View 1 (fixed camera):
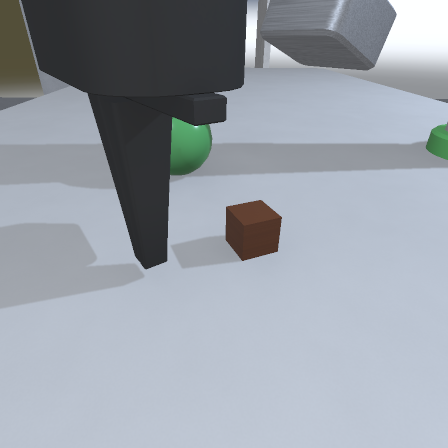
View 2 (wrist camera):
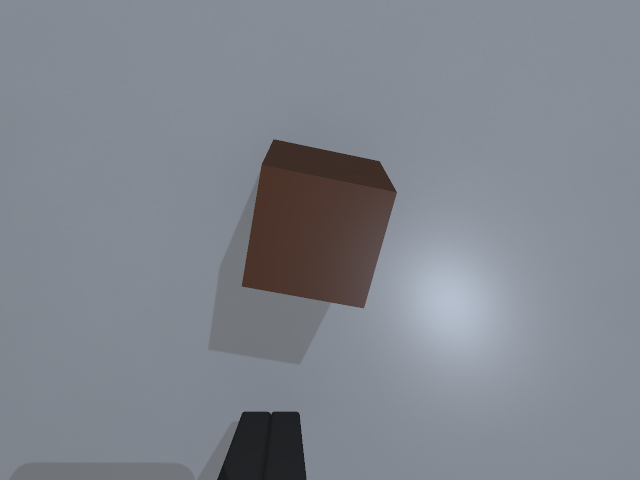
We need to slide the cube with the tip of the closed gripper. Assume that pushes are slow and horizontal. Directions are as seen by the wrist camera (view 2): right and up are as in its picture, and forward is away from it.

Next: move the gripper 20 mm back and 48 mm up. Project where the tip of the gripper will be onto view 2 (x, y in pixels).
[261, 220]

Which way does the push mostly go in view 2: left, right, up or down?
up

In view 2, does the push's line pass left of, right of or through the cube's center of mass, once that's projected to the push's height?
Left of it

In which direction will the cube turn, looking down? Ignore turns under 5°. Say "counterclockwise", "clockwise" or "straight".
clockwise
